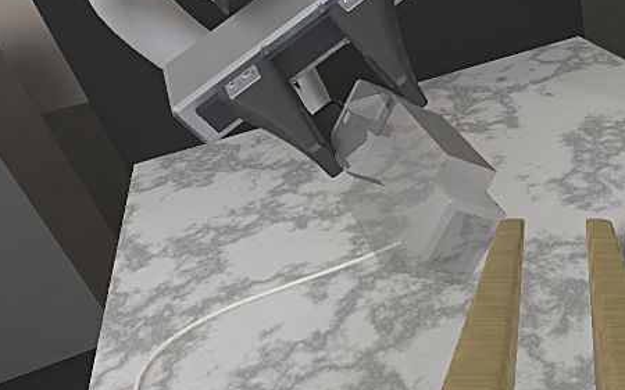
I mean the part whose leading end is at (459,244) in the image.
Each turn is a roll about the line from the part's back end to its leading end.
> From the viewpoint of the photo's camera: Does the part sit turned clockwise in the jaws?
no
